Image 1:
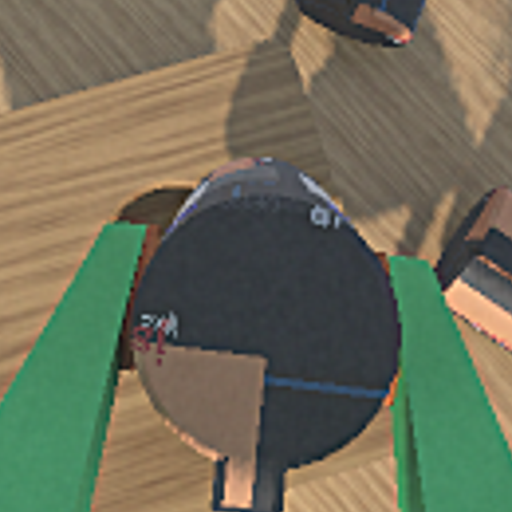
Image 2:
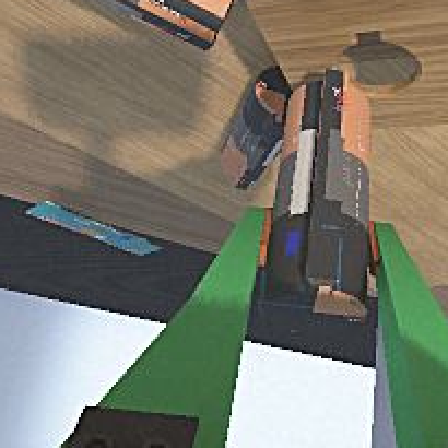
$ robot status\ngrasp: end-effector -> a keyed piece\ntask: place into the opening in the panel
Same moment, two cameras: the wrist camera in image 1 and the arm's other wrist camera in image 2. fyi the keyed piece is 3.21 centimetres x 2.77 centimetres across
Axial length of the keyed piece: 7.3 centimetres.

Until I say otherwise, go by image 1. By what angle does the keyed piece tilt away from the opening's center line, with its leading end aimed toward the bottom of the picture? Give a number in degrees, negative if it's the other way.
-9
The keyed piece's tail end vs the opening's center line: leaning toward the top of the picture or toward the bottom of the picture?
Down
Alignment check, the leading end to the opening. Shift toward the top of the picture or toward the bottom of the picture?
Down
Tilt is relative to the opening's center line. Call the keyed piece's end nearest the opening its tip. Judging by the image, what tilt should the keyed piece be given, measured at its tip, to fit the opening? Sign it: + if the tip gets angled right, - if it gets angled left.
-2°
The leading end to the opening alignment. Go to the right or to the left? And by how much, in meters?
Left, 0.0148 m
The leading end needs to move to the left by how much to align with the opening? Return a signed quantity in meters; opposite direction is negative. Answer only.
+0.0148
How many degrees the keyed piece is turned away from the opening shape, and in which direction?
23° clockwise
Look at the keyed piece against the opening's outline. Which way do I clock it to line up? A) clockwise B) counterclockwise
B
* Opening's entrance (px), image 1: x=174, y=261
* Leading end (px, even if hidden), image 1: x=258, y=237
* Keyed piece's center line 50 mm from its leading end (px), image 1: x=262, y=291
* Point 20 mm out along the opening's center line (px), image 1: x=171, y=260
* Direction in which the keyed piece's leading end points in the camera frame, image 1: [0.05, 0.10, 0.99]
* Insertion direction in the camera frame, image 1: [0.01, 0.26, 0.97]
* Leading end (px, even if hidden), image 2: x=329, y=107
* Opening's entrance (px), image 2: x=376, y=71
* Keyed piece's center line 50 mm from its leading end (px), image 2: x=318, y=236
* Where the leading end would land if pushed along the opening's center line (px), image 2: x=333, y=74
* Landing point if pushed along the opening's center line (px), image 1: x=254, y=239
